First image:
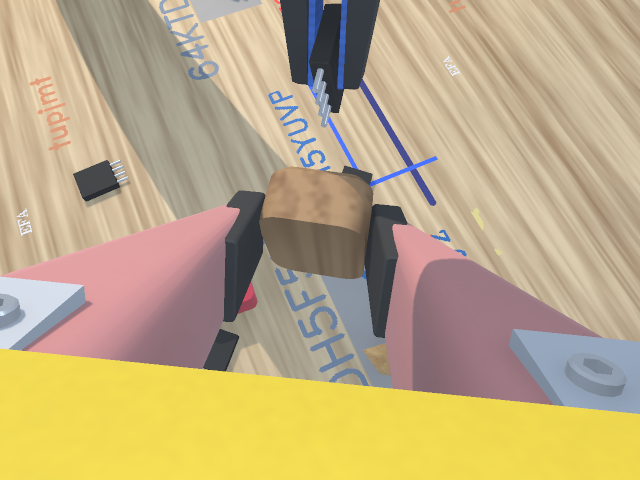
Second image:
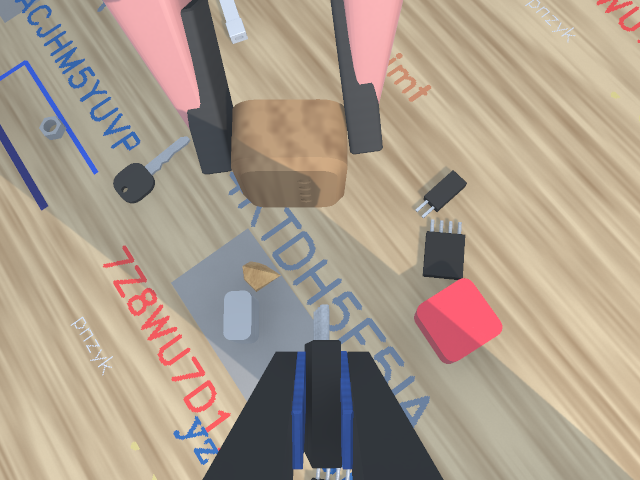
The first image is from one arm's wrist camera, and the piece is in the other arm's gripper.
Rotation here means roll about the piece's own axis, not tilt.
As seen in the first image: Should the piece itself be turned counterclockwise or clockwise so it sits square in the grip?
Clockwise
